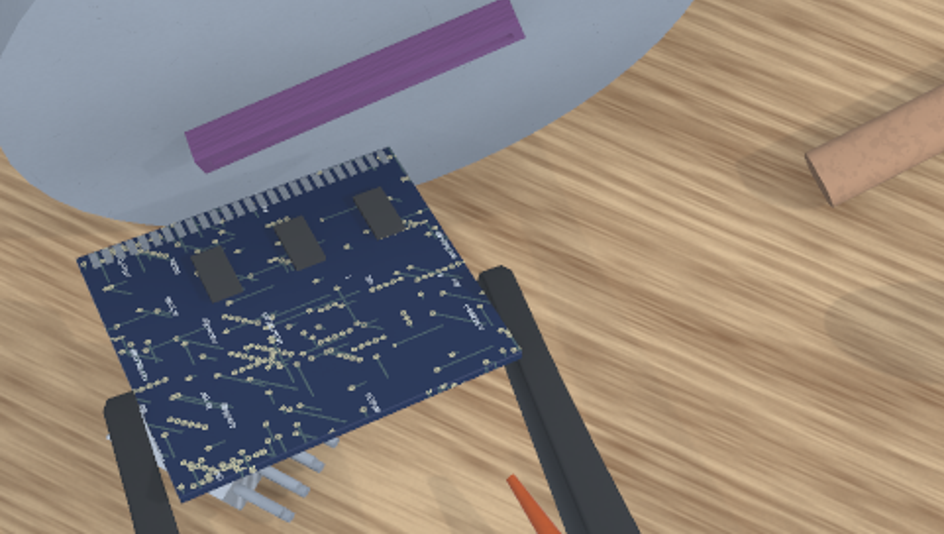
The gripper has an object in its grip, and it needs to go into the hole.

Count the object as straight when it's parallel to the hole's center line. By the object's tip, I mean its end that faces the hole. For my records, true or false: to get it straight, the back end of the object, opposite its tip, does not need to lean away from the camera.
False

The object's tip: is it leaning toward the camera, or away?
away

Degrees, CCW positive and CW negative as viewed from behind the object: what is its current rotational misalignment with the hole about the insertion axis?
-16°

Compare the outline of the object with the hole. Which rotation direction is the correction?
Counterclockwise

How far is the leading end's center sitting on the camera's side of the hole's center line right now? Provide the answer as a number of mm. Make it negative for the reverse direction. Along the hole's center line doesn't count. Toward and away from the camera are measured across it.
-11.7

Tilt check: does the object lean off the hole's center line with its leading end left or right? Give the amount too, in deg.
left, 7°

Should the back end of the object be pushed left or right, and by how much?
Left, 7°

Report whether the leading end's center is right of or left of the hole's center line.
left

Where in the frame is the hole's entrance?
(364, 98)

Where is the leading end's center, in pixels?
(239, 202)

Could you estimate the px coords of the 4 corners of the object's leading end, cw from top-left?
(79, 256), (384, 147), (385, 153), (82, 262)

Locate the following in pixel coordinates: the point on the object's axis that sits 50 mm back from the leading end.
(346, 402)

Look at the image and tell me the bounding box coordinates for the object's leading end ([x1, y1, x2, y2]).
[79, 147, 385, 262]

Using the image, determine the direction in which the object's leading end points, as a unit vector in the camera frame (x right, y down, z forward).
[-0.54, -0.56, 0.63]

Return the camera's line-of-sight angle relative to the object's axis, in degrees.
44°

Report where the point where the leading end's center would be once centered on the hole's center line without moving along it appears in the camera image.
(373, 122)

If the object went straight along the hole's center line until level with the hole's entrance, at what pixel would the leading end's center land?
(230, 178)
